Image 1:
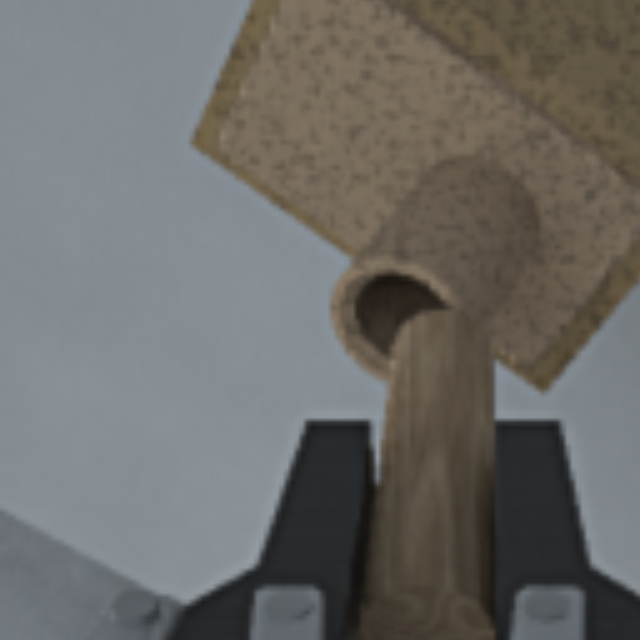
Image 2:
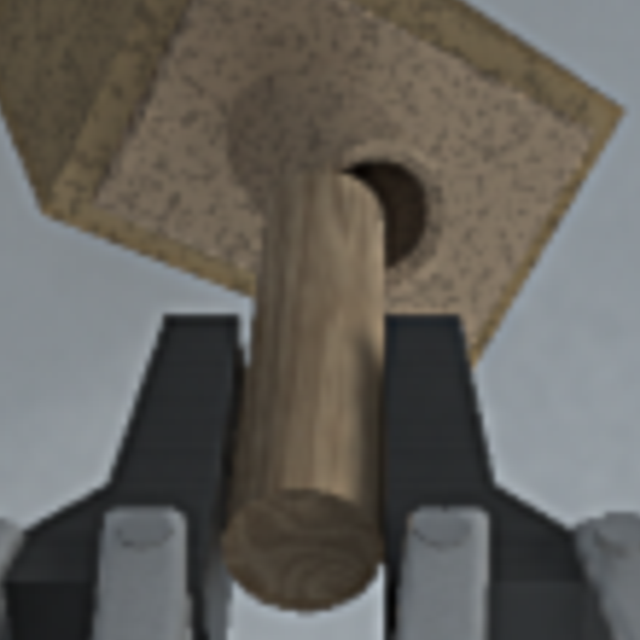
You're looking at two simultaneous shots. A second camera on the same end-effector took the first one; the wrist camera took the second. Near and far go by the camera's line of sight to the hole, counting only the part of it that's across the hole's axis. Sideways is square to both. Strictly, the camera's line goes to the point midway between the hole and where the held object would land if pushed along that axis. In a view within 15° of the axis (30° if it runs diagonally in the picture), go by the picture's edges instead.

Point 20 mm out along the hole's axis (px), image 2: (428, 283)
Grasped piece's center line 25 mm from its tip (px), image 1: (437, 445)
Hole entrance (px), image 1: (399, 326)
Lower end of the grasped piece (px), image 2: (323, 224)

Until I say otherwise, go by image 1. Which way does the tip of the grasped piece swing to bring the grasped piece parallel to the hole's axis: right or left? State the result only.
Right

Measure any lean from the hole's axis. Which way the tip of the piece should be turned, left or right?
It should be turned to the right.
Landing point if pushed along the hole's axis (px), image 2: (317, 216)
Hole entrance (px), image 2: (375, 222)
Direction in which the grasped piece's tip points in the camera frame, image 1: [0.00, -0.58, 0.82]

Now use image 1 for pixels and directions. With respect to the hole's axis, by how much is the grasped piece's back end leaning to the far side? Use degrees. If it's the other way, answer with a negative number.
-14.5

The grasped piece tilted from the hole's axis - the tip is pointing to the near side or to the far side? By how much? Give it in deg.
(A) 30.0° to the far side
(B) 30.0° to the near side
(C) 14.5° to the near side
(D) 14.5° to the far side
D

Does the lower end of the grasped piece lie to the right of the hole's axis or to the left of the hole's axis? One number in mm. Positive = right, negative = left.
7.8
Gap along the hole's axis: 2.7 mm
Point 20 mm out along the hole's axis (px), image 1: (347, 400)
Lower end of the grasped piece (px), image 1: (443, 355)
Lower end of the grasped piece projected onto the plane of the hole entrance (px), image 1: (449, 345)

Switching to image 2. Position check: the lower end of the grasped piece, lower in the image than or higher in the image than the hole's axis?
Higher

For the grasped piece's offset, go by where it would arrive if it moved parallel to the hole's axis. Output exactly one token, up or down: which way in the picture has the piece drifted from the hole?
up
